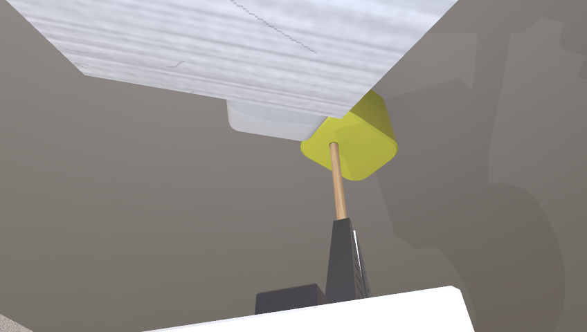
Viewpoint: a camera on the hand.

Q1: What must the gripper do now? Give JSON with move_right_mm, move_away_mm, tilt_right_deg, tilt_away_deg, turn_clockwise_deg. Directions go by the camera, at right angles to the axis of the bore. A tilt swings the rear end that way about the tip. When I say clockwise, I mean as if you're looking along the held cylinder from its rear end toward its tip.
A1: {"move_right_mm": 0.0, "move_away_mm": 0.0, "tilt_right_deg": 0, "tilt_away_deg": 0, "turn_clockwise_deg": 0}
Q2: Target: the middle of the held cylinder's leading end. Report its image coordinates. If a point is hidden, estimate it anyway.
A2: (333, 145)
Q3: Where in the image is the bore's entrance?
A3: (333, 145)
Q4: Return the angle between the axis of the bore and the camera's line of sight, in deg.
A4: 42.6°
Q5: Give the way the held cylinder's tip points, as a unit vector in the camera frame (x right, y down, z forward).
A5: [0.01, -0.71, 0.70]
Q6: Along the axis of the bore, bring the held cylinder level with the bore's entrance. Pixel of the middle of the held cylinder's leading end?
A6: (333, 145)
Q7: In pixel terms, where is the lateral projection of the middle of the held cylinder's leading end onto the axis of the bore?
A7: (333, 145)
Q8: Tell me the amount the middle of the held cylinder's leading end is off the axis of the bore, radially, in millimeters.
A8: 0 mm
